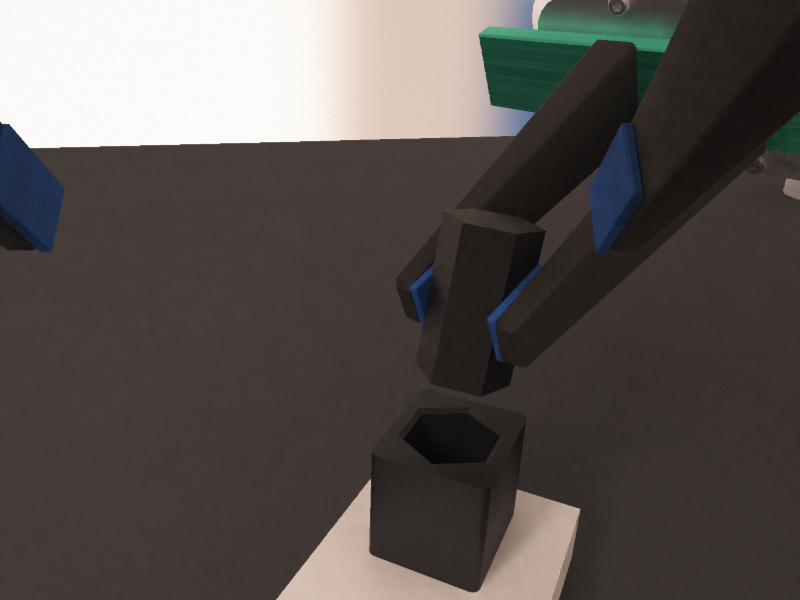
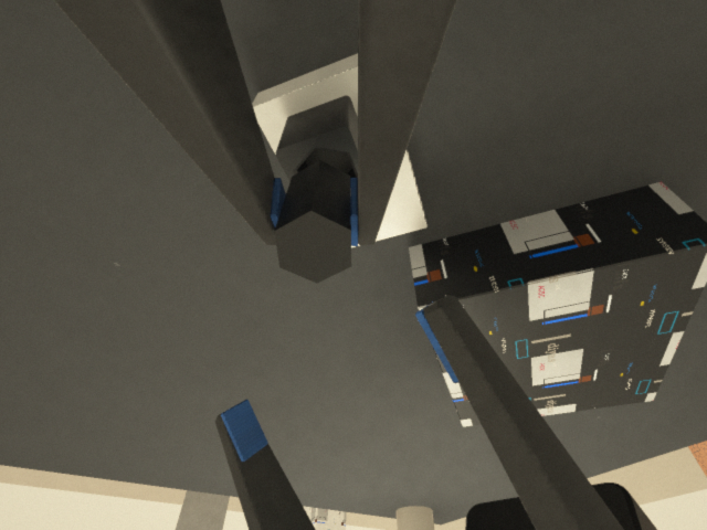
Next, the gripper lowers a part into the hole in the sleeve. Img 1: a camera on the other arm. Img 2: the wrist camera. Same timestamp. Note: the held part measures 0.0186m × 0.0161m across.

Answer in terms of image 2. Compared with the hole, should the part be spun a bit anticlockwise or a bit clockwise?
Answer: anticlockwise
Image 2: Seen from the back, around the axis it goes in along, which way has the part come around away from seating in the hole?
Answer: Clockwise
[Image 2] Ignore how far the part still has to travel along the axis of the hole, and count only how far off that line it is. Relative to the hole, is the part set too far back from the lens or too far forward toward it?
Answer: Too far forward toward the lens, 2.3 mm.
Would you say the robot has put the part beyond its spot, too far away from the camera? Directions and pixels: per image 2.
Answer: No
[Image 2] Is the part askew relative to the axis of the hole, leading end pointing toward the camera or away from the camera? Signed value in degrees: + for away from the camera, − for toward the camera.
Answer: 9
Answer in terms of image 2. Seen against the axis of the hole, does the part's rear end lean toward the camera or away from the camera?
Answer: Toward
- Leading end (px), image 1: (462, 374)
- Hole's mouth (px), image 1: (452, 433)
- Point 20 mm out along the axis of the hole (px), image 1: (459, 343)
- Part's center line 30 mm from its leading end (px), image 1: (493, 222)
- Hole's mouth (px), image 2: (327, 177)
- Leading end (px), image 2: (321, 191)
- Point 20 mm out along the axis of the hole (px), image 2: (323, 215)
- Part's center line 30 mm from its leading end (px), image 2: (314, 248)
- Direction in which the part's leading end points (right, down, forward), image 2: [-0.02, -0.58, 0.81]
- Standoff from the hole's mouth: 12.2 mm
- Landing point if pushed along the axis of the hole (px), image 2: (324, 169)
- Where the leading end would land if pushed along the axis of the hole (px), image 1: (457, 427)
